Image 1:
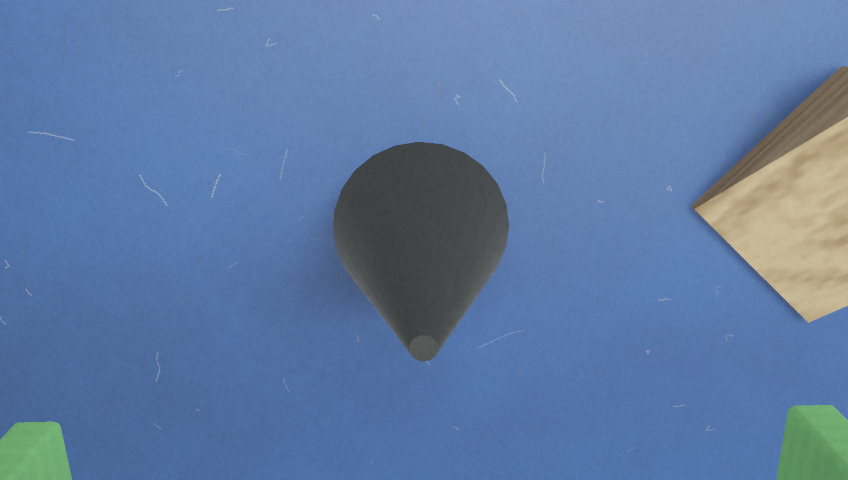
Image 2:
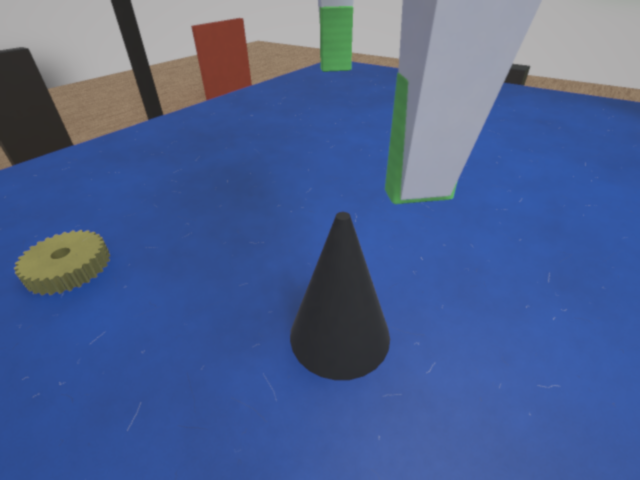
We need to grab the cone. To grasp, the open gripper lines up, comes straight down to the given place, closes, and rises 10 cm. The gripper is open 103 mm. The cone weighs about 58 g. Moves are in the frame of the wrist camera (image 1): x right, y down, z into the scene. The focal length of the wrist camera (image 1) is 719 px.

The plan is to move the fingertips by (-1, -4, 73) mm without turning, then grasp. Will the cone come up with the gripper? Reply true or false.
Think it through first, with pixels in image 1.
Open fingertips: (210, 354) and (629, 345)
Their height above the table: 49 mm
Way in: clear.
The fingers overlap it by 4 mm from their tips.
They only catch its edge, so the first finger pushes it aside.
Answer: false
